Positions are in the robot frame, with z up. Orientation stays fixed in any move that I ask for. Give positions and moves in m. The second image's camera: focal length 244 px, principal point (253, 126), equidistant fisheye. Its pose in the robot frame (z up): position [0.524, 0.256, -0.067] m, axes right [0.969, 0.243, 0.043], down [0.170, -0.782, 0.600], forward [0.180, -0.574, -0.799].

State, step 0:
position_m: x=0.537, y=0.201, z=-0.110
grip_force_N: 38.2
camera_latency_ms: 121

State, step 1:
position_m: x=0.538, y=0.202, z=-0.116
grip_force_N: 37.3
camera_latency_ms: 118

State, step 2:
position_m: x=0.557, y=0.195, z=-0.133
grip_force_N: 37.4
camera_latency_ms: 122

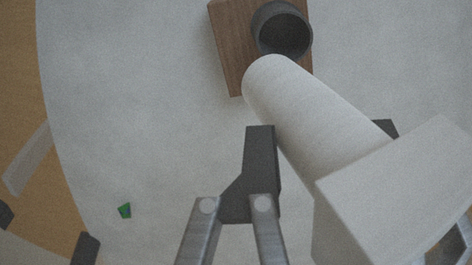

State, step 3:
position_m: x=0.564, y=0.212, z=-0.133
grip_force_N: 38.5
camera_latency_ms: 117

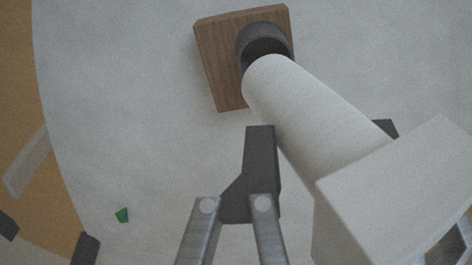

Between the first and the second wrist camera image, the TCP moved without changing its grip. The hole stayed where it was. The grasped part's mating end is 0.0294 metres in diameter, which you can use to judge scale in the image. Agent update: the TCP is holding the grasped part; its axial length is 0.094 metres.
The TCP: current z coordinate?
-0.133
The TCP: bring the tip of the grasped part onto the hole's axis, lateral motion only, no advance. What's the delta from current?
x=0.001, y=-0.002, z=0.000
